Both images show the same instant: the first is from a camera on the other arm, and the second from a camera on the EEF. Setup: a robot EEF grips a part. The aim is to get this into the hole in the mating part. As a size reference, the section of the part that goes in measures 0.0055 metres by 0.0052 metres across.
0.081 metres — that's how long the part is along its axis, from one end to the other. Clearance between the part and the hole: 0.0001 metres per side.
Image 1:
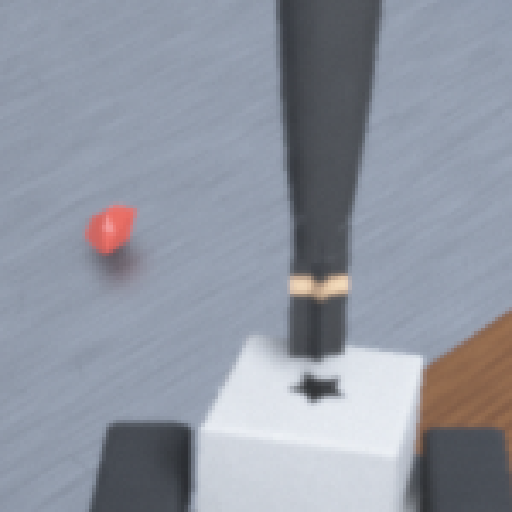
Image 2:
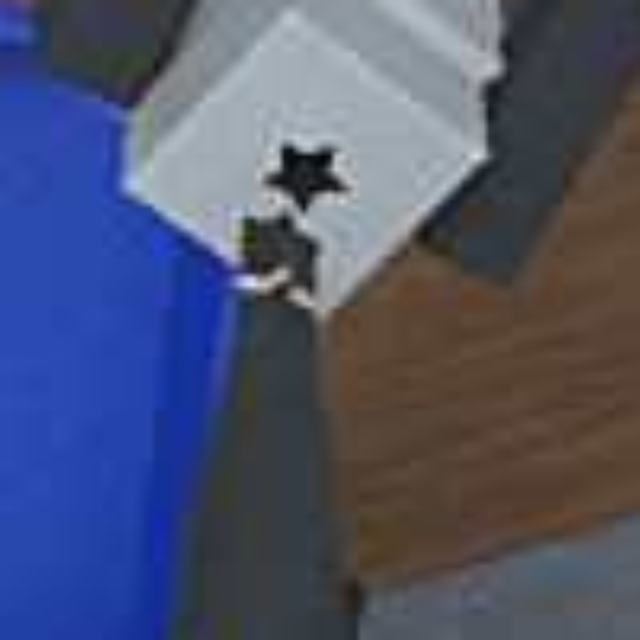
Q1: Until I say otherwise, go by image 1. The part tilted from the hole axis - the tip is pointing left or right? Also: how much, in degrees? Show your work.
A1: Tip at [314, 352]
30 mm back along its center line: [327, 46]
If it were straight, that would be at [334, 55]
The difference has a component of 7.9 px left
At about 11.11 px/mm, that's 7.9 / 11.11 = 0.7 mm
Its back end leans asin(0.7 / 30) = 1° that way, so its tip points right
So: 1° right

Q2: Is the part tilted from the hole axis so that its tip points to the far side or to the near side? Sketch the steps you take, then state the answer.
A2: If it were straight, the part would be seen about 61° from end-on
It's seen about 66° from end-on
Its back end leans 66 - 61 = 5° to the far side, so its tip points to the near side
So: near side

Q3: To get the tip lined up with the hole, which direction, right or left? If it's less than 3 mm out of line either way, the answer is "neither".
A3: neither

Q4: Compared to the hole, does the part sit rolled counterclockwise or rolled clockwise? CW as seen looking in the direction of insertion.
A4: counterclockwise

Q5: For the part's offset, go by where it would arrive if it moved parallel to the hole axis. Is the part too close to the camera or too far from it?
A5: Too far

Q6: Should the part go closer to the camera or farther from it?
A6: Closer
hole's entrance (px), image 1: [317, 388]
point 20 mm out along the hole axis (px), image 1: [331, 189]
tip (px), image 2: [276, 237]
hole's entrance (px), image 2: [305, 175]
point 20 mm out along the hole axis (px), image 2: [307, 337]
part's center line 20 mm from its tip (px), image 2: [267, 427]
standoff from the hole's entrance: 1.1 mm
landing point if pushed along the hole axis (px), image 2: [276, 229]
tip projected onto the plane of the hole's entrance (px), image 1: [314, 362]
